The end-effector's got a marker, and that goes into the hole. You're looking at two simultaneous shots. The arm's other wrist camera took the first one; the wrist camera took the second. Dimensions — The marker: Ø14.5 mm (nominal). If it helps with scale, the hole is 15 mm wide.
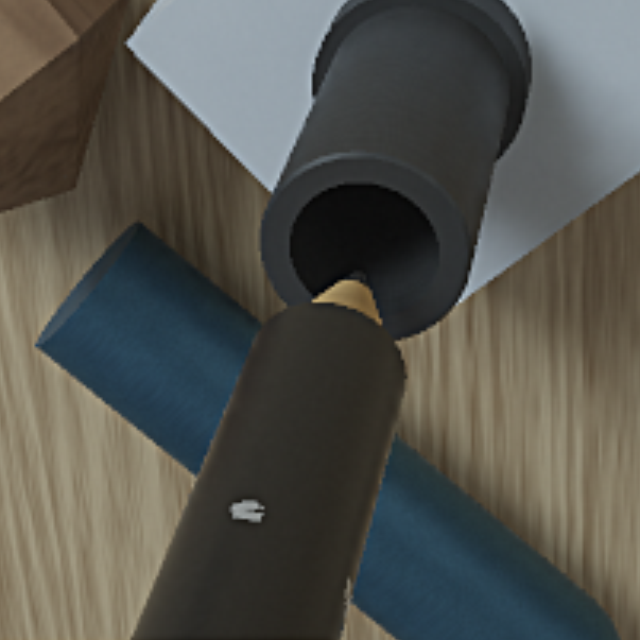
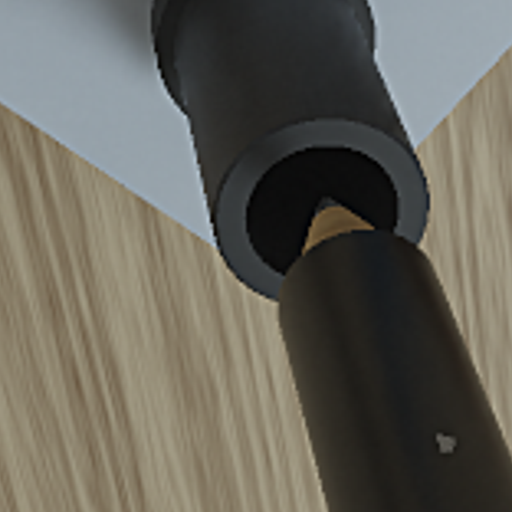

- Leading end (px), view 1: [358, 277]
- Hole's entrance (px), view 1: [363, 251]
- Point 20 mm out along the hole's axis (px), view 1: [330, 351]
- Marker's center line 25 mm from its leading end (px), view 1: [314, 409]
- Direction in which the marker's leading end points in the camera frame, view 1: [0.24, -0.45, 0.86]
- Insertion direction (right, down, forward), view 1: [0.24, -0.45, 0.86]
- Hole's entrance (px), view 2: [323, 214]
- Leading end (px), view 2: [326, 204]
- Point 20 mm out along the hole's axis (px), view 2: [357, 320]
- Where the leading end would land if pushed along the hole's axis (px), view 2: [323, 195]
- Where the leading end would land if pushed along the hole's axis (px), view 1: [361, 269]
